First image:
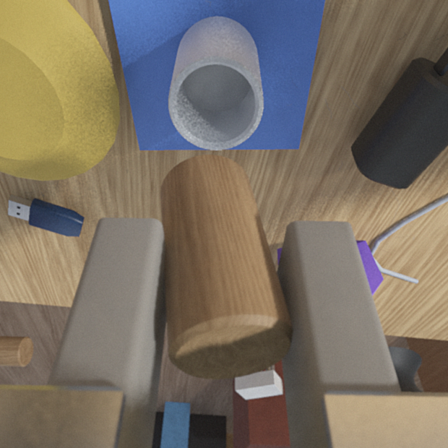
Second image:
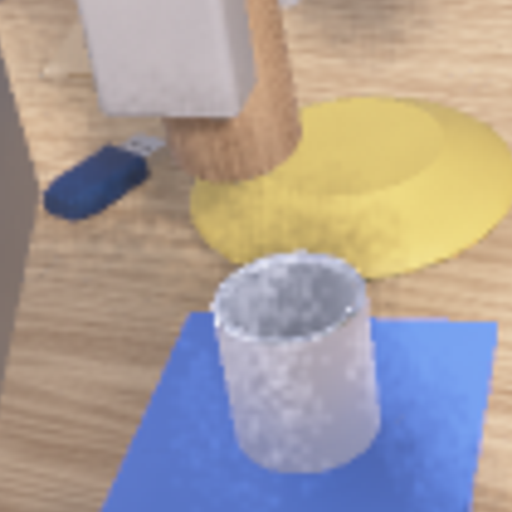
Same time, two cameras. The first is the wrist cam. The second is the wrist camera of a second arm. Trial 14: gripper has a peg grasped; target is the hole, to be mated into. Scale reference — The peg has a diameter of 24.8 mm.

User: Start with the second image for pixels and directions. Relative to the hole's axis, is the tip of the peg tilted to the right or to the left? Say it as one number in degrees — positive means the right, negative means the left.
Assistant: 3
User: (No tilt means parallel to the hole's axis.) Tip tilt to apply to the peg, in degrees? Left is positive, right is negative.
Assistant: +3°
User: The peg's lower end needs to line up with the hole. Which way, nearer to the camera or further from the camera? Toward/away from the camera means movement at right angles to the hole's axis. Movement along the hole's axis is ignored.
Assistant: Nearer
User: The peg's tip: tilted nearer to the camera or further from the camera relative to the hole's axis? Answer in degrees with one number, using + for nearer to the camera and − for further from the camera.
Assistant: -8
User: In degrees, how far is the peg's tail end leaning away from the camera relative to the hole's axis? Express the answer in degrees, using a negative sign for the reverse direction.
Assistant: -8
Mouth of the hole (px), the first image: (215, 108)
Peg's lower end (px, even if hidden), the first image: (205, 191)
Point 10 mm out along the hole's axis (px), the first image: (215, 125)
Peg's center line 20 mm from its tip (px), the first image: (214, 244)
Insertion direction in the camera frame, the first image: [0.02, -0.79, 0.62]
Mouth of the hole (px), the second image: (289, 295)
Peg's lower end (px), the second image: (237, 144)
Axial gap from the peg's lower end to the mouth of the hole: 33.2 mm
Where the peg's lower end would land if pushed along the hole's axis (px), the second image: (260, 287)
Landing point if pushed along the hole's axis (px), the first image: (209, 127)
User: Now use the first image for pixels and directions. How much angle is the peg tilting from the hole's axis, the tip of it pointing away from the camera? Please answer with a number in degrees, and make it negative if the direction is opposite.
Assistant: 1
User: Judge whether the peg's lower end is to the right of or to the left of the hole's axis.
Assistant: Left
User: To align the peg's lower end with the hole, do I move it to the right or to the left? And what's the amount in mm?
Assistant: 1.9 mm right
